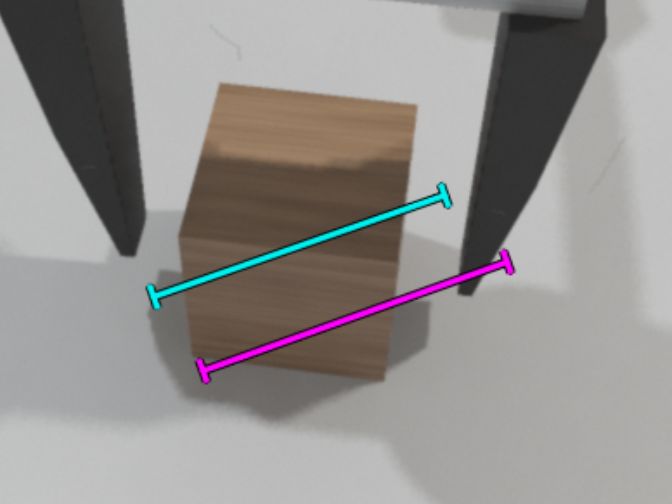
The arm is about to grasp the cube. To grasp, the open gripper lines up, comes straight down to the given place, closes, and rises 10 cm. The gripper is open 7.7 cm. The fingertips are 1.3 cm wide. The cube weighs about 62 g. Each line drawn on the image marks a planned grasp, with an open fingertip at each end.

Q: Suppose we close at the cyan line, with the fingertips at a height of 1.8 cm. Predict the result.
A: It's held firmly, and lifts cleanly.
